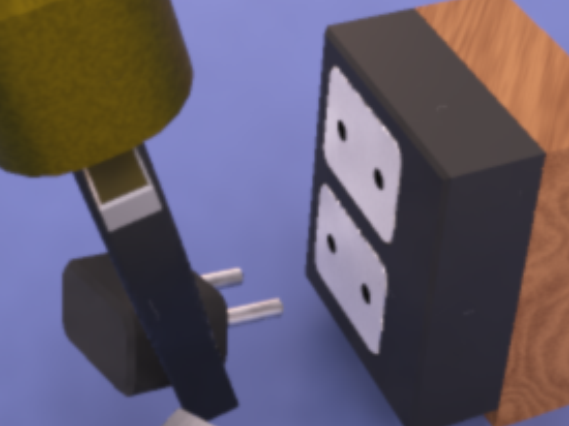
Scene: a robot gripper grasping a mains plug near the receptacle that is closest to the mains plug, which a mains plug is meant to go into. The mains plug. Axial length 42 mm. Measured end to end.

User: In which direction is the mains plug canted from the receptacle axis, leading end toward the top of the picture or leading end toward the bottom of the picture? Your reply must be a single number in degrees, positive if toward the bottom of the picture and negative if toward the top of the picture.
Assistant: 3
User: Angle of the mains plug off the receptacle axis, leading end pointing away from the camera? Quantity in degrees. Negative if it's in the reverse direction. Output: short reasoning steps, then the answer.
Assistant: If it were straight, the mains plug would be seen about 72° from end-on
It's seen about 63° from end-on
Its tail end leans 72 - 63 = 9° nearer to the camera, so its leading end points further from the camera
Answer: 9
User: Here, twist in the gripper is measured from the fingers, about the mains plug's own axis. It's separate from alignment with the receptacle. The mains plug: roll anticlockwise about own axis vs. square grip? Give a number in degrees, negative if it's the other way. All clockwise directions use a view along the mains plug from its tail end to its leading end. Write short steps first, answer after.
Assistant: Across its leading end, its midline runs from (259, 299) to (260, 283)
Square in the fingers, that would run from (257, 297) to (261, 285)
So it's rolled about 24° anticlockwise
Answer: 24
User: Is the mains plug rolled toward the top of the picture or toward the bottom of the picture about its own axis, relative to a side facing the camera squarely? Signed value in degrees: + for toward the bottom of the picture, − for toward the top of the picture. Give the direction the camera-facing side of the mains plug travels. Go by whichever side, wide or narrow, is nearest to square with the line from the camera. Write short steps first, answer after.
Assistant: Across its leading end, its midline runs from (259, 299) to (260, 283)
Square to the camera, that would run from (261, 300) to (258, 282)
So it's rolled about 28° toward the bottom of the picture
Answer: 28
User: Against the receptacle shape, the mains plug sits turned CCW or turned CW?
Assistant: CCW
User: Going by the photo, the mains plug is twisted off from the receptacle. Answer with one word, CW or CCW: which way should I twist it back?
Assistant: CW
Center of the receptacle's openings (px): (348, 268)
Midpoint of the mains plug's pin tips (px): (259, 291)
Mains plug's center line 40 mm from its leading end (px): (103, 325)
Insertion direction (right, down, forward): [0.89, -0.19, 0.41]
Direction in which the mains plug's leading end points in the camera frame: [0.83, -0.10, 0.54]
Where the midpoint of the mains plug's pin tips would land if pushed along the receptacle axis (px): (344, 267)
